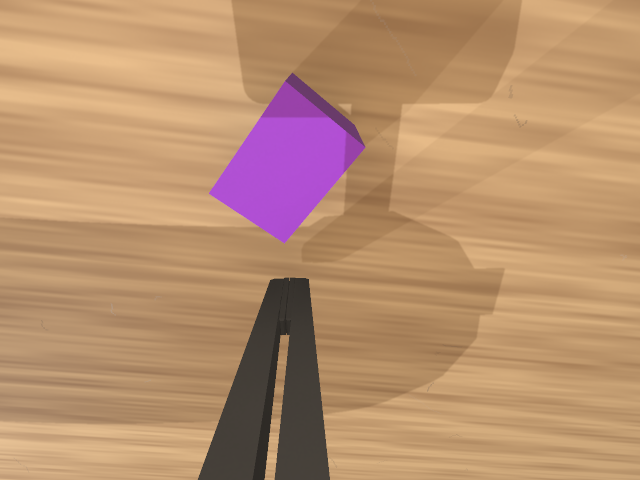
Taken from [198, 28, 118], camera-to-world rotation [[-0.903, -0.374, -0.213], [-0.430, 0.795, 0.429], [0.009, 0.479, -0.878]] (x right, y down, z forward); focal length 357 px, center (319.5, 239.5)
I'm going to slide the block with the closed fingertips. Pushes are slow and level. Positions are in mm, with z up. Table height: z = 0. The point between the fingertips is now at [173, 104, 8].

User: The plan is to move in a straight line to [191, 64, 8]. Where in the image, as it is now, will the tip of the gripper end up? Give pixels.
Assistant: [289, 171]

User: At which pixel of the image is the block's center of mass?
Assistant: [288, 156]

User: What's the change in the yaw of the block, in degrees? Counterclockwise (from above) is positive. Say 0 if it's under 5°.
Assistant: 0
